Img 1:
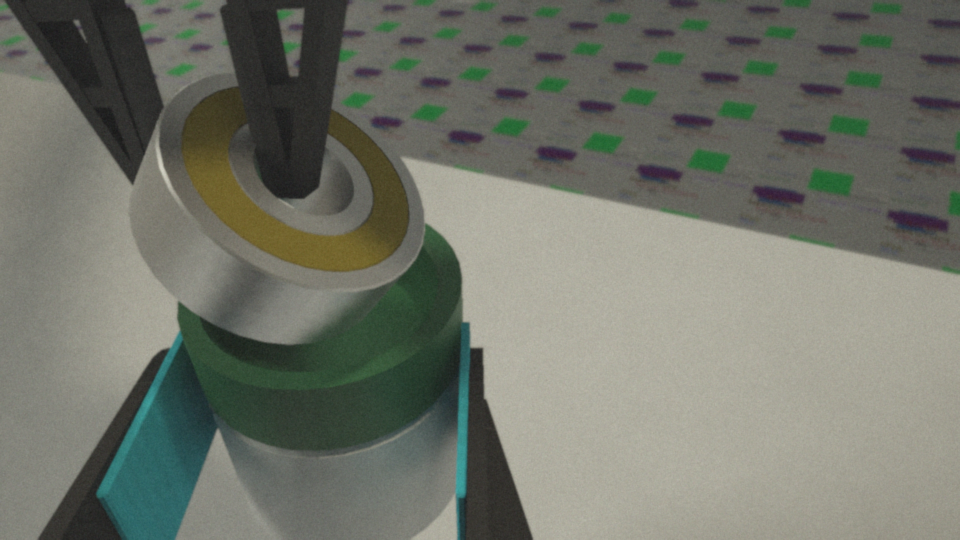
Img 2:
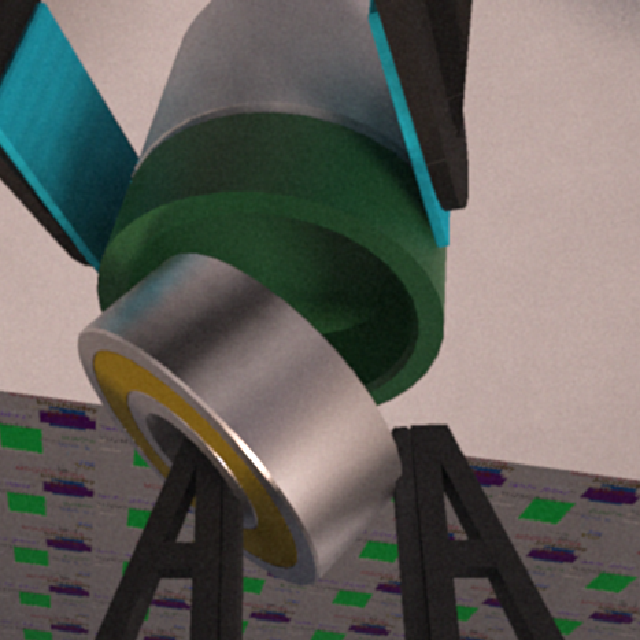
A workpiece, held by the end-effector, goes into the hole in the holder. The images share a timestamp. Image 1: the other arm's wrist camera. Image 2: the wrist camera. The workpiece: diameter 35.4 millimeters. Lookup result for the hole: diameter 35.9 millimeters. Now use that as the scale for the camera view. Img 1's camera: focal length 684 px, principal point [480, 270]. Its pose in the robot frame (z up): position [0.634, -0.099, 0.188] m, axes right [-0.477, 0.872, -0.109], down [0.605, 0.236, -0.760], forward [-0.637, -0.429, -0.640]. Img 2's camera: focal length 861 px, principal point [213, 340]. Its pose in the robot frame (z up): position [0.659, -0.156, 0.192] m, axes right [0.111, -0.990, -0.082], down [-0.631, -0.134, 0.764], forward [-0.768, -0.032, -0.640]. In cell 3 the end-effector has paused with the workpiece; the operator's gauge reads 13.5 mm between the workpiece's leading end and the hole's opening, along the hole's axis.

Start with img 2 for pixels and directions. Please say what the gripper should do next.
Swing the workpiece's tail end 33° right and 10° toward the camera, pivoting on its leading end. Move the workpiece 2 mm left and 7 mm away from the camera. Then guide it straight in.
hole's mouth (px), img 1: [323, 281]
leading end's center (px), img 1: [269, 231]
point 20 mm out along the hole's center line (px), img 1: [302, 172]
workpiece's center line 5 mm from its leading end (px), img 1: [283, 209]
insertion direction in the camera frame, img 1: [0.00, 0.76, 0.64]
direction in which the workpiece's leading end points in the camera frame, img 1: [-0.56, 0.55, 0.62]
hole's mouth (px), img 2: [265, 322]
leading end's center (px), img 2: [271, 384]
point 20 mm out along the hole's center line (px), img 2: [238, 460]
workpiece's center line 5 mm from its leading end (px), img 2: [239, 414]
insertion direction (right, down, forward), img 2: [0.18, -0.78, 0.60]
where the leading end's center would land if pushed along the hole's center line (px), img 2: [287, 292]
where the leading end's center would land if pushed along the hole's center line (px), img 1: [286, 303]
